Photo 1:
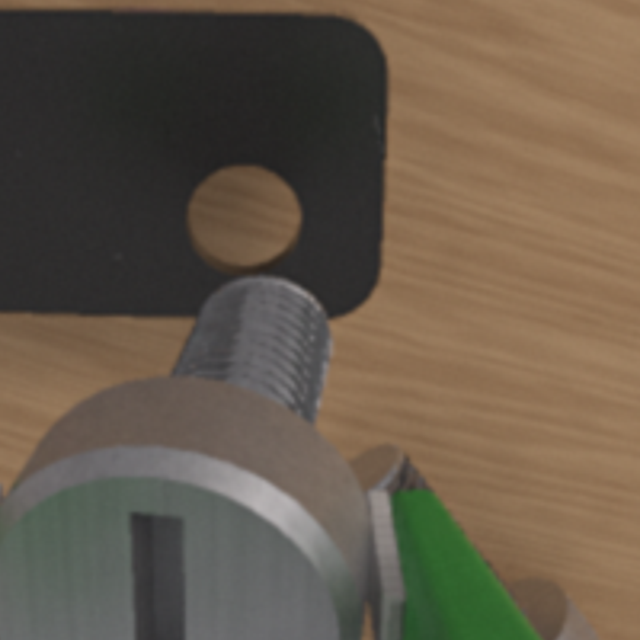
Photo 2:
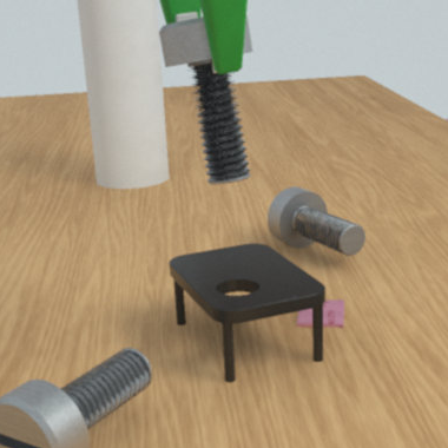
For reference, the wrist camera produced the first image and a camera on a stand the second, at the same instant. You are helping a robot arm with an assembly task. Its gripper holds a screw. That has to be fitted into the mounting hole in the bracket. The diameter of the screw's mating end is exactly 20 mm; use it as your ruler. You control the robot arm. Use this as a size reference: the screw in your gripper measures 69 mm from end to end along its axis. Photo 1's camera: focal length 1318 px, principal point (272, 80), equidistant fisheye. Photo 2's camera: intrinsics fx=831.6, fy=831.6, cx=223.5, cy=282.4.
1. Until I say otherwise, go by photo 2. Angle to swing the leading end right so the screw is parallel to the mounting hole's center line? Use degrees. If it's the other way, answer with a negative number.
-7.0
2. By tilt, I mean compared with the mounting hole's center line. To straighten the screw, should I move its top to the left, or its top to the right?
Top to the right
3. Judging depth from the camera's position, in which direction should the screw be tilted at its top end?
Toward the camera's position
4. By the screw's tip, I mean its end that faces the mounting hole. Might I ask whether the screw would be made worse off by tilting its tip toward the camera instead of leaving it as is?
Yes
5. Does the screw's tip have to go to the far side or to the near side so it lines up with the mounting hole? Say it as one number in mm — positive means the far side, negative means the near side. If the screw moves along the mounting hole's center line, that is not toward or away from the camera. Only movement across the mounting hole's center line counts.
4.2
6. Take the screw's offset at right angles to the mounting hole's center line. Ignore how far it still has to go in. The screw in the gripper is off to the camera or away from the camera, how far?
To the camera, 4.2 mm.
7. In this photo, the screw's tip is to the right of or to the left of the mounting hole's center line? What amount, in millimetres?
left, 1.4 mm
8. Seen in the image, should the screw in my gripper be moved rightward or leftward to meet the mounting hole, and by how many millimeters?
Rightward, 1.4 mm
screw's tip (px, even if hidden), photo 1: (264, 337)
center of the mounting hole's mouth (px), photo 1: (243, 221)
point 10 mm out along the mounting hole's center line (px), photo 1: (243, 236)
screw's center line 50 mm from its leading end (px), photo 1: (197, 524)
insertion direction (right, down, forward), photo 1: [-0.01, -0.15, 0.99]
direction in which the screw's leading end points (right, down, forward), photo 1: [0.14, -0.22, 0.97]
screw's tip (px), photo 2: (229, 179)
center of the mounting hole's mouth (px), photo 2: (237, 287)
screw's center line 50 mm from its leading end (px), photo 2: (210, 65)
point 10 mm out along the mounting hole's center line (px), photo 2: (236, 267)
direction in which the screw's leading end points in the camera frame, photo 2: [0.17, 0.95, 0.26]
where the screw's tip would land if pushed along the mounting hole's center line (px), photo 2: (234, 290)
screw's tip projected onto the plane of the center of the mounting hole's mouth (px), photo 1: (262, 236)
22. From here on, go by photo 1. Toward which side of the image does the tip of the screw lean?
Right
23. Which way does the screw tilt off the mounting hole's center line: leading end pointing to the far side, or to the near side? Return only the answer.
near side
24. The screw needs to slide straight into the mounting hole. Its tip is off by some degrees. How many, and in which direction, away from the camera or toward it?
4.2 degrees, toward the camera.
